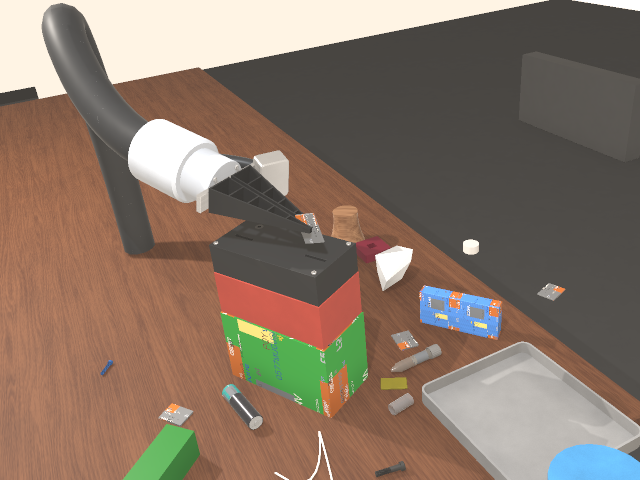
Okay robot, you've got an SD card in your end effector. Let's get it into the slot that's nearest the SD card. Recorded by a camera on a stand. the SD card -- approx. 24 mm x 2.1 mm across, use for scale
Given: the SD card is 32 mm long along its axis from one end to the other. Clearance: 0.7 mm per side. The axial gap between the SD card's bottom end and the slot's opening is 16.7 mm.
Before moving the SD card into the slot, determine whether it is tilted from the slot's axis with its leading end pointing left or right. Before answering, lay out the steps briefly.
Leading end at (315, 242)
30 mm back along its center line: (304, 216)
If it were straight, that would be at (312, 216)
The difference has a component of 7.1 px left
At about 1.01 px/mm, that's 7.1 / 1.01 = 7.0 mm
Its top leans asin(7.0 / 30) = 13° that way, so its leading end points right
Final answer: Right
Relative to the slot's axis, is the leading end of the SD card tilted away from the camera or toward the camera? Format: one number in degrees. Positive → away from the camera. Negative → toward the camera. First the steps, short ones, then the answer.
Leading end at (315, 242)
30 mm back along its center line: (304, 216)
If it were straight, that would be at (312, 216)
The difference has a component of 2.6 px away from the camera
At about 0.46 px/mm, that's 2.6 / 0.46 = 5.7 mm
Its top leans asin(5.7 / 30) = 11° that way, so its leading end points toward the camera
Final answer: -11
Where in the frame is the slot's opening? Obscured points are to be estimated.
(315, 257)
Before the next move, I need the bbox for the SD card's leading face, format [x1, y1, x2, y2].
[305, 241, 324, 243]
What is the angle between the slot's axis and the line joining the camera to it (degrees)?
59°
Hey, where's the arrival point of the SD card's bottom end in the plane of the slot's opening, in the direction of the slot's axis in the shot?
(316, 256)
